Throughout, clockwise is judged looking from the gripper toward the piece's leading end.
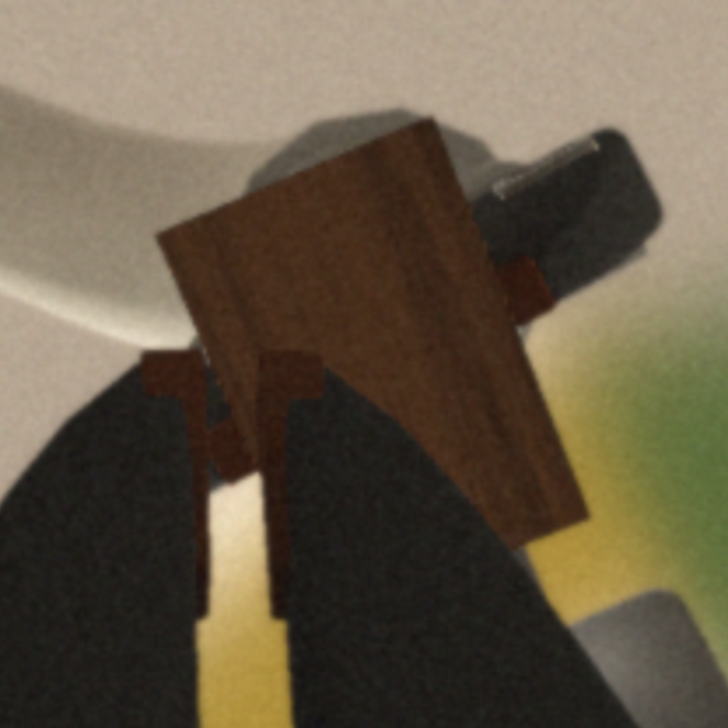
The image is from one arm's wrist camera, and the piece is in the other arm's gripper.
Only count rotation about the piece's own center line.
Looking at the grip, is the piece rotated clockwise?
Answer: no
